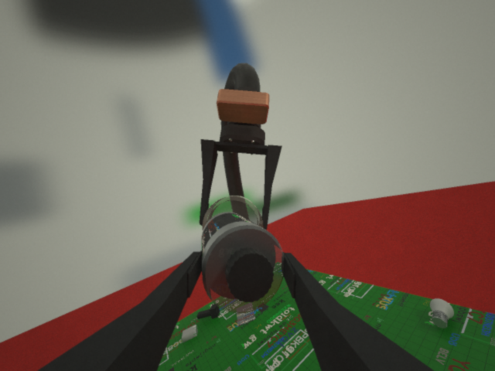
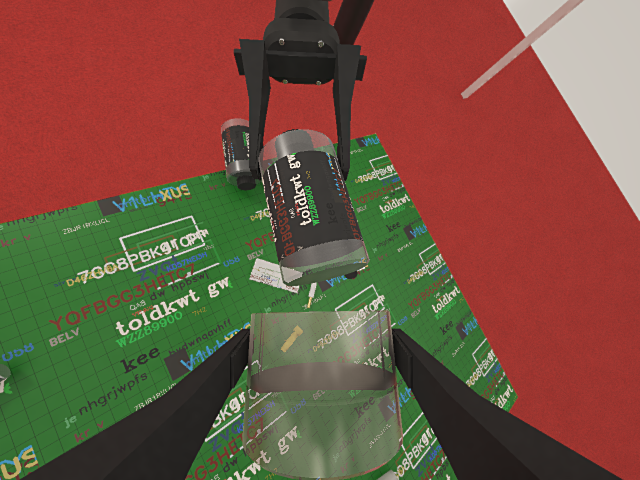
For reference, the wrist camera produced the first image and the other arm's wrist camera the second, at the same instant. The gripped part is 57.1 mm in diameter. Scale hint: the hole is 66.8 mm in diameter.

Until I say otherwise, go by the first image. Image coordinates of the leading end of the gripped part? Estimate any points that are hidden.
(227, 236)
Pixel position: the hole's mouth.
(232, 226)
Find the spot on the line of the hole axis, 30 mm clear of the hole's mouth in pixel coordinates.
(231, 231)
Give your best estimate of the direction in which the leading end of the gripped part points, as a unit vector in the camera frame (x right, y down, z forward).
[-0.25, 0.07, 0.97]
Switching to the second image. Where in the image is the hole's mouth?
(320, 312)
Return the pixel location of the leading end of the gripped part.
(327, 275)
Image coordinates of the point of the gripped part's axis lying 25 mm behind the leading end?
(318, 239)
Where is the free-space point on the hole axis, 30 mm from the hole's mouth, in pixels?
(319, 261)
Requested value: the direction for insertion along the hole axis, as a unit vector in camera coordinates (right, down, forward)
[0.02, 0.95, -0.32]
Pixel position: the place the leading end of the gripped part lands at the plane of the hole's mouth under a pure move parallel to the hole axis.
(328, 312)
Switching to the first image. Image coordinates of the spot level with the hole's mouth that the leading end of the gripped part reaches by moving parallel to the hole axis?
(228, 232)
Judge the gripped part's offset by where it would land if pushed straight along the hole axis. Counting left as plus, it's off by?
5.3 mm
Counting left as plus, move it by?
-5.3 mm
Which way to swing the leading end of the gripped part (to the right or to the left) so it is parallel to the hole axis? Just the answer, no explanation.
Right
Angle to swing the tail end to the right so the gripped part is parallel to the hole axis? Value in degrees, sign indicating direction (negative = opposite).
-13.1
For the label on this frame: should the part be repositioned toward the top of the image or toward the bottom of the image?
Top
